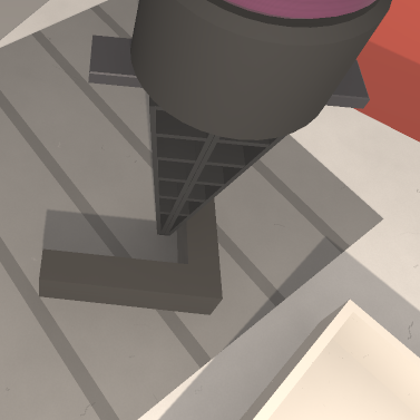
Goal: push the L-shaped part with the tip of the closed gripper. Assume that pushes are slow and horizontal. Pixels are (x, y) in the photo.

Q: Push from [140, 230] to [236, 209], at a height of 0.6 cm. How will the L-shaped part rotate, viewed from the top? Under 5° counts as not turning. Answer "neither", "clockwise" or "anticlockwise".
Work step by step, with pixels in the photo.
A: In the photo, it goes mostly right.
The center of mass is at [155, 259]. Projected to the push's height, it's at [153, 264].
The push's line passes above the center of mass.
Pushing right, above the center of mass, turns it clockwise.
Answer: clockwise
